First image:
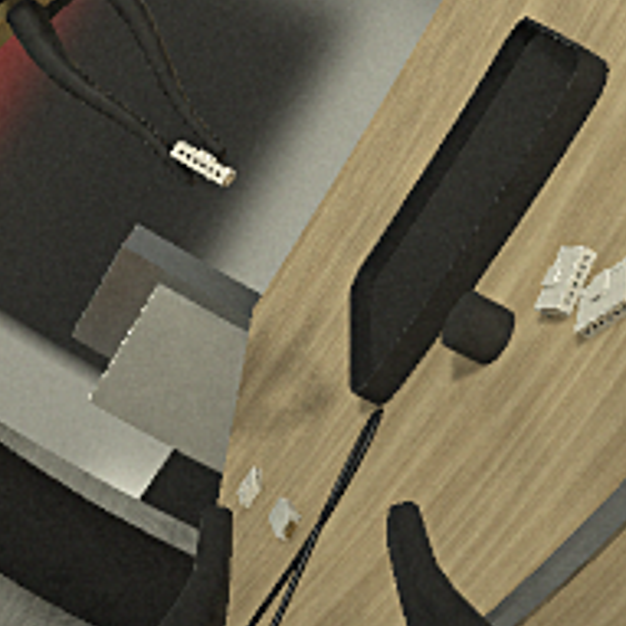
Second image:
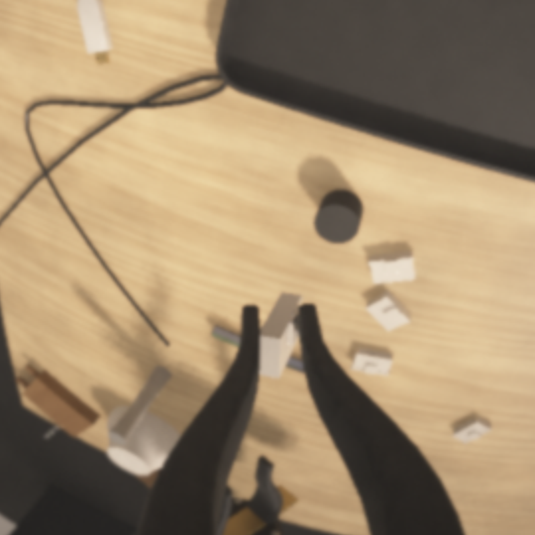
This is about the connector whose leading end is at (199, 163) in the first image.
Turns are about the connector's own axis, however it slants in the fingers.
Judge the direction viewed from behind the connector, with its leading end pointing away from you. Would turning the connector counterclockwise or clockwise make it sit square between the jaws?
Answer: counterclockwise
